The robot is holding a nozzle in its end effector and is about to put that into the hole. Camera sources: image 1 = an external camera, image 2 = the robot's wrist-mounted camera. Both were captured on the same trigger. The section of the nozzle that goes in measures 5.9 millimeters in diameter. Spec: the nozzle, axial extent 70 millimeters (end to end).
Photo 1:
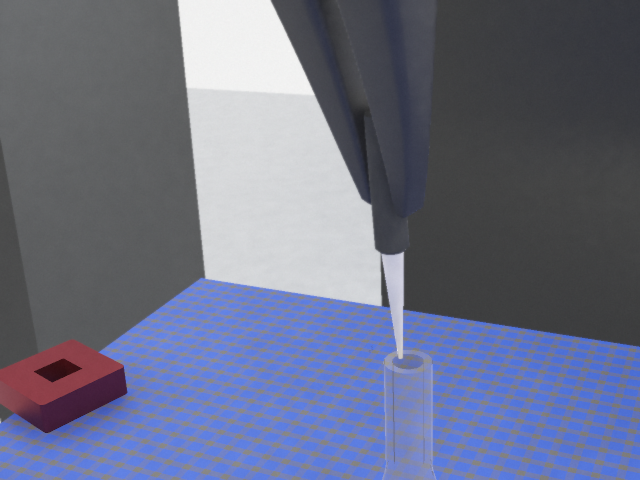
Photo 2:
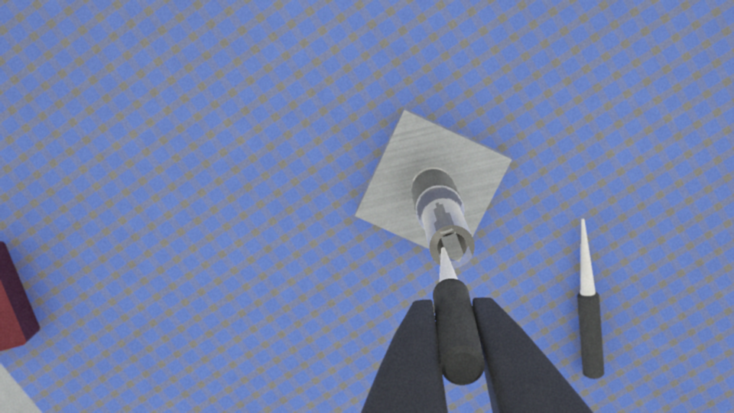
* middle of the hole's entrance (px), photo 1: [408, 361]
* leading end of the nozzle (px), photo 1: [400, 357]
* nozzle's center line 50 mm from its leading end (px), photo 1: [387, 184]
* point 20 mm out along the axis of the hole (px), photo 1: [407, 294]
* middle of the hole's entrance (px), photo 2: [452, 247]
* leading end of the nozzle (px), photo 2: [443, 249]
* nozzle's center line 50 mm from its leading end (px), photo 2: [455, 325]
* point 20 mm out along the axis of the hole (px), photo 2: [459, 269]
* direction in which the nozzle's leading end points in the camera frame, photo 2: [0.04, -0.29, 0.96]
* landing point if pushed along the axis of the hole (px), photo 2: [443, 249]
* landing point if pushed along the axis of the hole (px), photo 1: [400, 358]

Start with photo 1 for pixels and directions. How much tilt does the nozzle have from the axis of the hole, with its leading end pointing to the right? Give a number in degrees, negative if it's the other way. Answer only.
3

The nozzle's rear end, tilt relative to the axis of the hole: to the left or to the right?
left

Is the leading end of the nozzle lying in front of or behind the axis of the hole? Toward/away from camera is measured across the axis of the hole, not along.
behind

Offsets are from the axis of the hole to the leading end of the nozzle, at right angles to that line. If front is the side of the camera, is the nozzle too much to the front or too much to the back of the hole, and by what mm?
Too much to the back, 1.7 mm.

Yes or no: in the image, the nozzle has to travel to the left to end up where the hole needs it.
No

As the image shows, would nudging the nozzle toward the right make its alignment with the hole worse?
No

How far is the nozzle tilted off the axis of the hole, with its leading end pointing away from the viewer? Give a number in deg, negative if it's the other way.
0
